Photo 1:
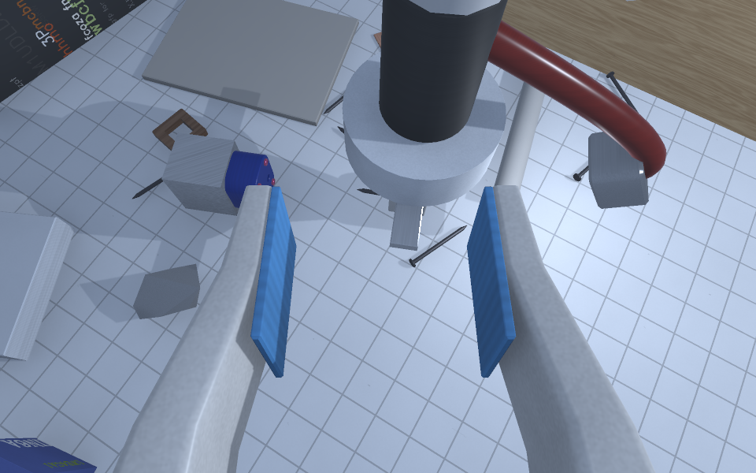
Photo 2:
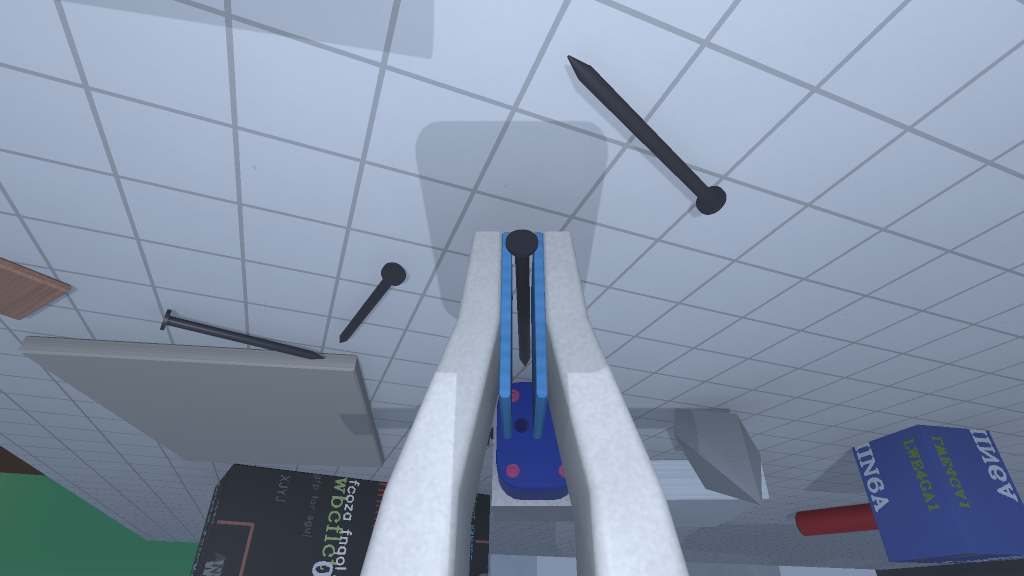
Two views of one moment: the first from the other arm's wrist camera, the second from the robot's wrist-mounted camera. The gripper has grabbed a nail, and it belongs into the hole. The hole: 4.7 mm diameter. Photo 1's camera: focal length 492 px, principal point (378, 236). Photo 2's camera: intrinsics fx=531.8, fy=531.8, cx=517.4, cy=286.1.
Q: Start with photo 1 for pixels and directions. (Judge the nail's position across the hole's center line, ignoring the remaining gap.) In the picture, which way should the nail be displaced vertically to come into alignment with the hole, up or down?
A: Down
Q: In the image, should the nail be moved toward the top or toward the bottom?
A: Bottom
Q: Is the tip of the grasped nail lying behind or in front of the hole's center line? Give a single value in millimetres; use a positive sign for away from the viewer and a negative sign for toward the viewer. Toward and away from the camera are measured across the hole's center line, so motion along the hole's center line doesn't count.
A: -2.9
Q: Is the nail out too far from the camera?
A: No
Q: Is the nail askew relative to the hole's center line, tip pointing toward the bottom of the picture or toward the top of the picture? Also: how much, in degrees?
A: 1° up
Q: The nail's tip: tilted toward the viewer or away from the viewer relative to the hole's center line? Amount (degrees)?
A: 6° toward
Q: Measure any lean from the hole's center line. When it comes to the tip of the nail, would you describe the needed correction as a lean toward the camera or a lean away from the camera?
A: Away
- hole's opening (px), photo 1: (268, 178)
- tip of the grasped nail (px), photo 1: (356, 189)
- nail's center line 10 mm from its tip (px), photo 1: (372, 192)
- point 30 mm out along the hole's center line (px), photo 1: (315, 184)
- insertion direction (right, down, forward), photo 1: [-0.99, -0.15, 0.04]
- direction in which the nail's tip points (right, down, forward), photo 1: [-0.98, -0.16, -0.07]
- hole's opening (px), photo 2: (521, 424)
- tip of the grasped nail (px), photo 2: (525, 365)
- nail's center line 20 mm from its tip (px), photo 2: (523, 318)
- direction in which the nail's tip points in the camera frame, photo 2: [0.02, 0.61, 0.79]
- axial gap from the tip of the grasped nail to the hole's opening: 56.2 mm
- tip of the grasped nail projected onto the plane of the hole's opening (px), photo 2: (523, 433)
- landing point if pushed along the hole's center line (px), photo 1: (267, 176)
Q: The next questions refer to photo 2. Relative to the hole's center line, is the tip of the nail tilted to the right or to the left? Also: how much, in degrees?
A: 2° right
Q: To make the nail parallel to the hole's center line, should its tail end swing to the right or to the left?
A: right
